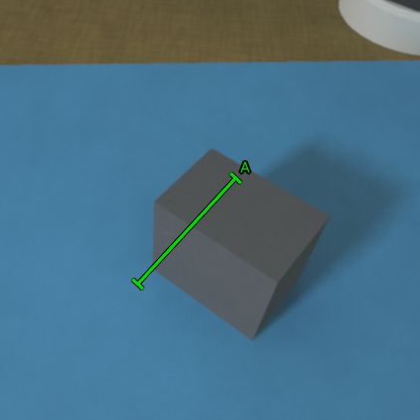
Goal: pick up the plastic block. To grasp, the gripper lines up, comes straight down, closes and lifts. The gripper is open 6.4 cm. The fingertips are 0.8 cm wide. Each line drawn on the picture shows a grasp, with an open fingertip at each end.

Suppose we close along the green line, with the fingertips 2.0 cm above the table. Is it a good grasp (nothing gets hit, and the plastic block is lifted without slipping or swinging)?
Yes
